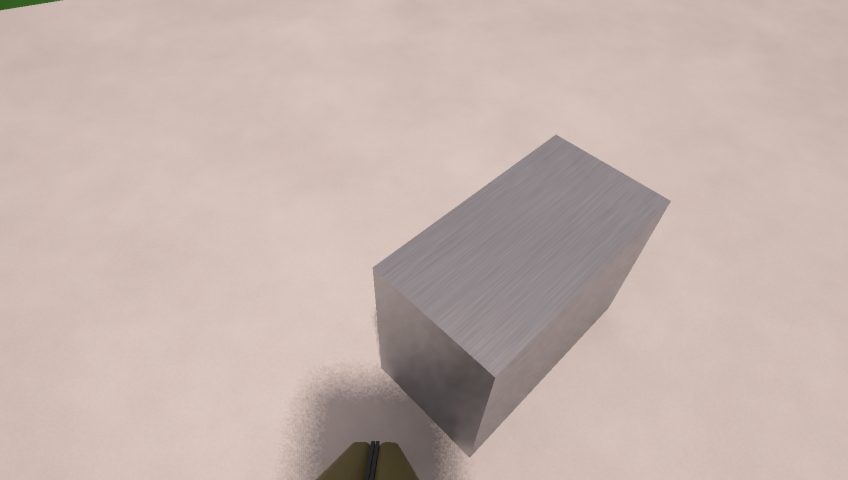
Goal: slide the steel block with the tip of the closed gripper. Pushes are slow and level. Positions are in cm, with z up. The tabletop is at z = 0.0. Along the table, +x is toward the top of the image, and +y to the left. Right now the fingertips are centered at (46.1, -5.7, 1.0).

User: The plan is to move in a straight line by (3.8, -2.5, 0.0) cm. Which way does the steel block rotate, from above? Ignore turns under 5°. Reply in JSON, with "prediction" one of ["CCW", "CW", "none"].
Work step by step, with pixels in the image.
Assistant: The push goes from (375, 464) to (456, 343).
In the image, it goes mostly up.
The center of mass is at (514, 291). Projected to the push's height, it's at (505, 321).
The push's line passes left of the center of mass.
Pushing up, left of the center of mass, turns it clockwise.
Answer: {"prediction": "CW"}

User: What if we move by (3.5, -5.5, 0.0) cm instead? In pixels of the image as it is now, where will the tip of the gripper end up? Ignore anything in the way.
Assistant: (549, 353)

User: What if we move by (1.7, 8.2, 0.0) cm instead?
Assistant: (106, 400)

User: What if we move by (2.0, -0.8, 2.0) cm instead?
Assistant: (406, 367)
